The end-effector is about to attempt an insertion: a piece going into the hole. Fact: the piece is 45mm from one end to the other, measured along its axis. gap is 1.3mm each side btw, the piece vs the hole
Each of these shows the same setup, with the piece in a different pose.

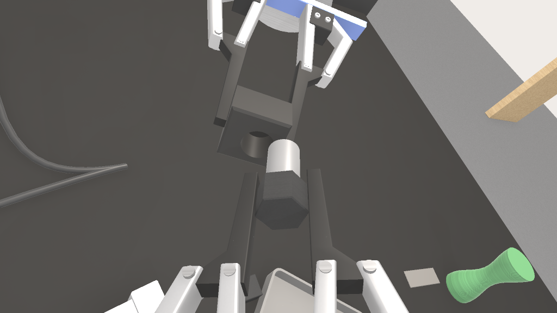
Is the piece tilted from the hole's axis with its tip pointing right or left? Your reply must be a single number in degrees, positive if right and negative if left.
0.3
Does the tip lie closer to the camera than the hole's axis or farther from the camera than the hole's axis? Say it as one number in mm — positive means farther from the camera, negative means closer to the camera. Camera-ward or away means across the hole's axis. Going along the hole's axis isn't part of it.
-7
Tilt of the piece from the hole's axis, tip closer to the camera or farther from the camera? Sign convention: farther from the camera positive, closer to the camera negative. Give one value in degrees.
-0.6
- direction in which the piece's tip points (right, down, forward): [0.04, -0.65, 0.76]

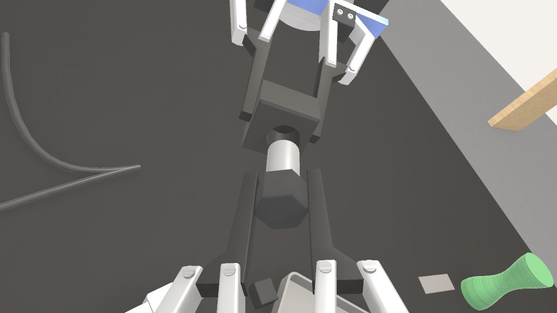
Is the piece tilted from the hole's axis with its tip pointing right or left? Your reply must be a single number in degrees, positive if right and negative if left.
0.0
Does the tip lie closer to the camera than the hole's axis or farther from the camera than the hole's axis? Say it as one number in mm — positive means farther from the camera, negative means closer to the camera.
0
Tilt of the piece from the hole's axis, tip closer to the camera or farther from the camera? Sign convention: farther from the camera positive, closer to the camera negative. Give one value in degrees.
0.0
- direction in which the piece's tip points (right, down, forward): [0.03, -0.62, 0.78]

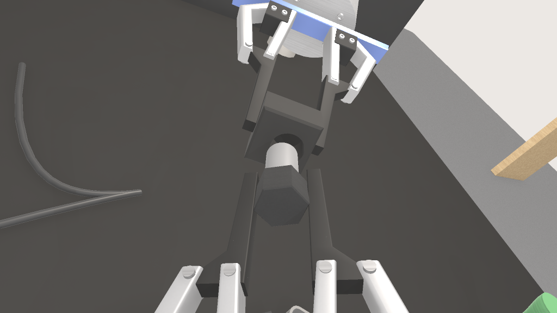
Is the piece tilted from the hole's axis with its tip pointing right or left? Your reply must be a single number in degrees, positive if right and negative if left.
-1.9
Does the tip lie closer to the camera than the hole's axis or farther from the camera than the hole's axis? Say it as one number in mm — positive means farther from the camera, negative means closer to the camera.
0
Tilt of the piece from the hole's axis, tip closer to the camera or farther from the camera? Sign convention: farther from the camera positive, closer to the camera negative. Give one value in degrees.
-0.6
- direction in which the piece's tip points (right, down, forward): [0.02, -0.51, 0.86]

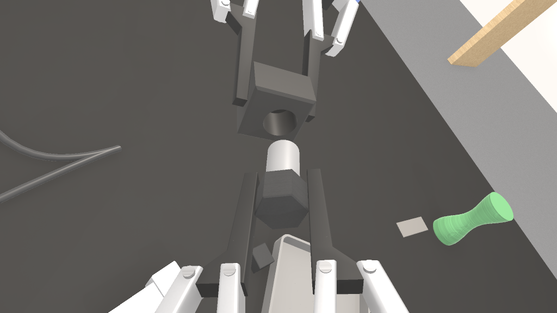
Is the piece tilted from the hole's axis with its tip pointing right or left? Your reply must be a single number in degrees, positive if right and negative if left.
6.1
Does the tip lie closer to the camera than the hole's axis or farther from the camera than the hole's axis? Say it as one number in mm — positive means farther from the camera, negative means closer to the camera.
5
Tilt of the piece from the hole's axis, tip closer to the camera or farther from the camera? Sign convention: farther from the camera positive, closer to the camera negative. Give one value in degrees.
9.3
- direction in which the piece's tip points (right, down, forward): [0.03, -0.62, 0.78]
